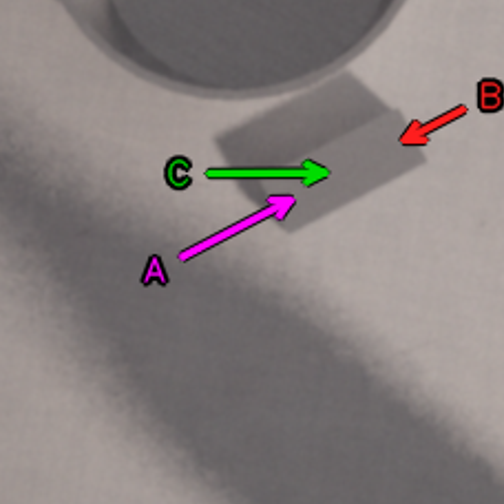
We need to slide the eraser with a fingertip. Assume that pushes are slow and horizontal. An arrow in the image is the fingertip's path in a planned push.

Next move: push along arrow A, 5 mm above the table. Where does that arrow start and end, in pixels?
From [182, 256] to [290, 200]

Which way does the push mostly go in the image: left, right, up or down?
right

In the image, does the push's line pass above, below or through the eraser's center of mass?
Through it

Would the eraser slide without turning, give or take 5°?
Yes.
